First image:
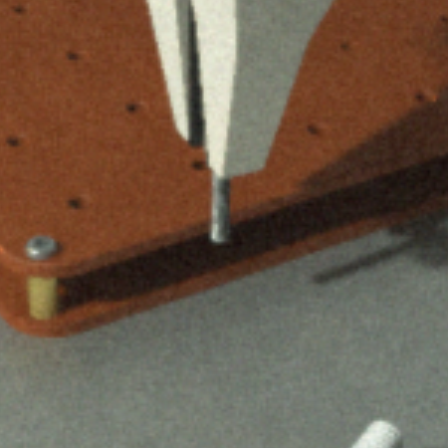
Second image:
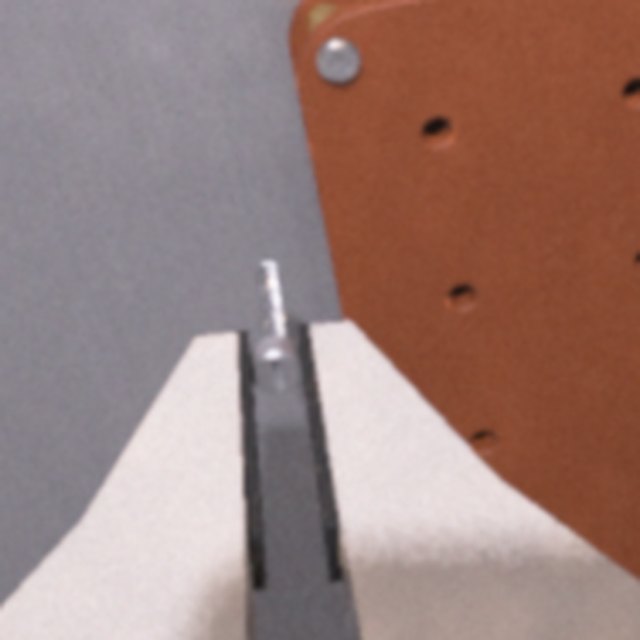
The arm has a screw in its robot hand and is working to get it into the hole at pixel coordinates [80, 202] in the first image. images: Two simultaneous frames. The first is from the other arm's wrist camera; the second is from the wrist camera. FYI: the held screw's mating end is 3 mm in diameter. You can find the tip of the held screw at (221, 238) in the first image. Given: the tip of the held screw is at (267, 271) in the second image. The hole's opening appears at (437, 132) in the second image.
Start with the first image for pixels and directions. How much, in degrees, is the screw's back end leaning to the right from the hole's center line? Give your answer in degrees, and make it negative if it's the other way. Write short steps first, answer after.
Tip at (221, 238)
10 mm back along its center line: (221, 186)
If it were straight, that would be at (221, 186)
The difference has a component of 0.2 px to the right
At about 6.12 px/mm, that's 0.2 / 6.12 = 0.0 mm
Its back end leans asin(0.0 / 10) = 0° that way
So: 0
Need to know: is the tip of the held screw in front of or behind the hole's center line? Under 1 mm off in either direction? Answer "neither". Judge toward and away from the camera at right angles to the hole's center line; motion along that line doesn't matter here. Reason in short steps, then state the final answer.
The first image: tip at (221, 238), hole at (80, 202)
The second image: tip at (267, 271), hole at (437, 132)
Let g be the gap along the axis, d the offset away from the first image's camera, and s the offset to the right in the first image
s ≈ 23.8 mm
In the first image it looks -7.0 mm out along the axis: 0.85 g + 0.53 d - 0.02 s = -7.0
In the second image it looks -26.6 mm across the axis (right is positive): 0.74 d - 0.67 s = -26.6
Solving: g = 1.3 mm, d = -14.4 mm
So: In front
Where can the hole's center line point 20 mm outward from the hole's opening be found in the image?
(76, 100)
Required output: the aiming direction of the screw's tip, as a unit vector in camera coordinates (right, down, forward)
[0.00, 0.90, 0.44]
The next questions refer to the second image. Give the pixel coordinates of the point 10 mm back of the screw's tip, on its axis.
(272, 319)
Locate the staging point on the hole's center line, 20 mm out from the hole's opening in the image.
(476, 219)
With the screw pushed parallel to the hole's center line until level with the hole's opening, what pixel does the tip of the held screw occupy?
(266, 264)
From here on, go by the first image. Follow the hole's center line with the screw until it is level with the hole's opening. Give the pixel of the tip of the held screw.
(221, 245)
